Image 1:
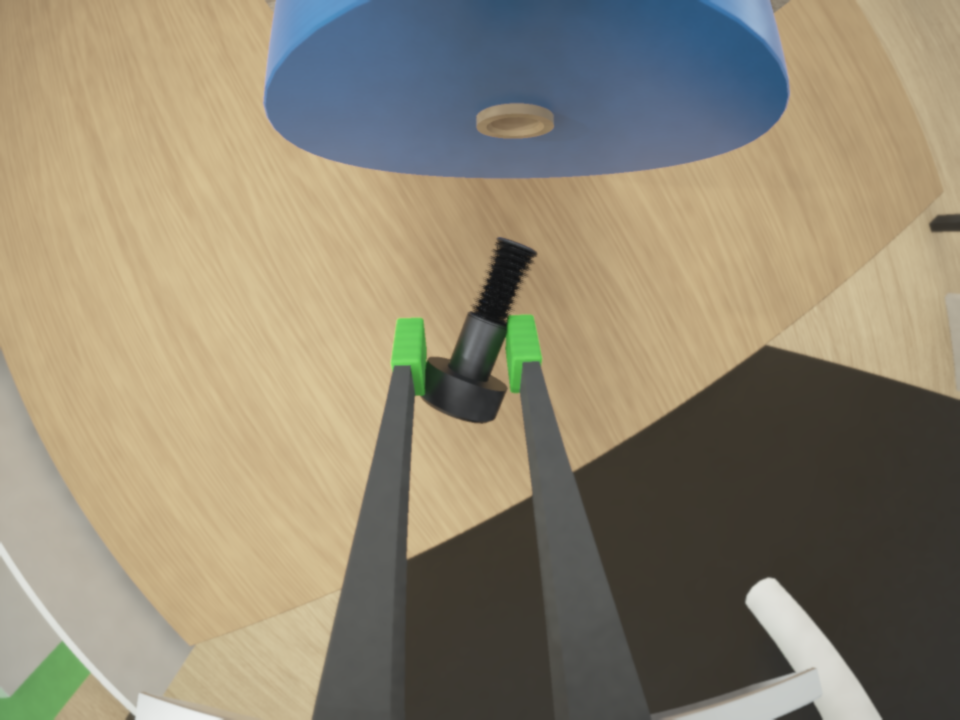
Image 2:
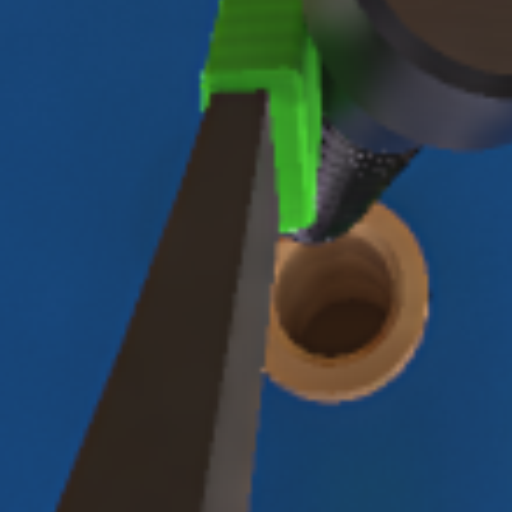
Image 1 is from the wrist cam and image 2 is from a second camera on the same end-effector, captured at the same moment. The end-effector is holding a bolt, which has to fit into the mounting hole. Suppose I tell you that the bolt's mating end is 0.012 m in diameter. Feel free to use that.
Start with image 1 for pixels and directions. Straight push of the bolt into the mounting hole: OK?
Not yet. Swing the bolt's tail end 22.1° right, pivoting on its tip. Then slide it straight in.
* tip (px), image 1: (517, 244)
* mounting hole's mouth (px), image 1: (515, 127)
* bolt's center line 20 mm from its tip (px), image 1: (490, 315)
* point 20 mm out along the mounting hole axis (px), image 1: (517, 197)
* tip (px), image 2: (307, 181)
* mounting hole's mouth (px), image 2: (332, 289)
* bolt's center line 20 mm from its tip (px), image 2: (376, 91)
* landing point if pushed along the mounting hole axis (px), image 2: (336, 291)
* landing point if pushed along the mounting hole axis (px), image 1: (514, 126)
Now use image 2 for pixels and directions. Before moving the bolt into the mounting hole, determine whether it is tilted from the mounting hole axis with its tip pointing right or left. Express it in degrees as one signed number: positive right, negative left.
-21.6
